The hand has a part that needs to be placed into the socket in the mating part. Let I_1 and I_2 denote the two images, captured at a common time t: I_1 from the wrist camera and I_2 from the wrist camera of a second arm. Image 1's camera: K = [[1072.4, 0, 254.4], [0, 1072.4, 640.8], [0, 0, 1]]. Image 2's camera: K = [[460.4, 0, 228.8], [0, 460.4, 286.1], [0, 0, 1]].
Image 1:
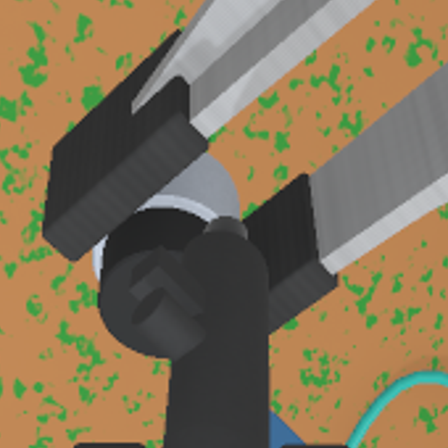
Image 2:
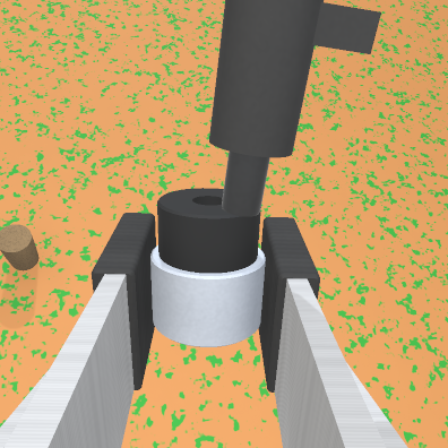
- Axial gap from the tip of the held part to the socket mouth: 0.003 m
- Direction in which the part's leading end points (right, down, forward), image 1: [0.00, -0.75, 0.66]
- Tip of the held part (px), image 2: (240,209)
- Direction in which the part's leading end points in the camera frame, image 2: [-0.14, 0.86, 0.49]
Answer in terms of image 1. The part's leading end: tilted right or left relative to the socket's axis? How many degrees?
Right, 1.5°
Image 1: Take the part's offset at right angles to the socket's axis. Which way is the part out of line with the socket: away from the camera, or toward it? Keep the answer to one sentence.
It is out of line toward the camera.
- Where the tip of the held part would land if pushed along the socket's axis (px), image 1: (225,221)
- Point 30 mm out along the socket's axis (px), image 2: (213,1)
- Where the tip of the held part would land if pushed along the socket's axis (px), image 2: (239,230)
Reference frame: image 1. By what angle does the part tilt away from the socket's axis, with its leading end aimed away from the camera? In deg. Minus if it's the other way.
6.5
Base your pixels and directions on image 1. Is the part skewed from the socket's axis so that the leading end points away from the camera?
Yes
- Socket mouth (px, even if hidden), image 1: (164,308)
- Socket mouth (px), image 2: (209,200)
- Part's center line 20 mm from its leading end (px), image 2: (265,55)
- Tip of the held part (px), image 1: (225,235)
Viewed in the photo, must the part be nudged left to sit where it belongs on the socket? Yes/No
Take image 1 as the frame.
Yes
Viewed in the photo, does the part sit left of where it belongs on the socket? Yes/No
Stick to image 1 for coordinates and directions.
No
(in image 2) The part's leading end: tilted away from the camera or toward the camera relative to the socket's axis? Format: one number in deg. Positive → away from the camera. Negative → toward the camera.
3.3
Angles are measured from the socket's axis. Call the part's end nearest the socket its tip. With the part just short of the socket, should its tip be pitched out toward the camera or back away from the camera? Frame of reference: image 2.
Out toward the camera
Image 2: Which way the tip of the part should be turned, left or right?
It should be turned to the right.
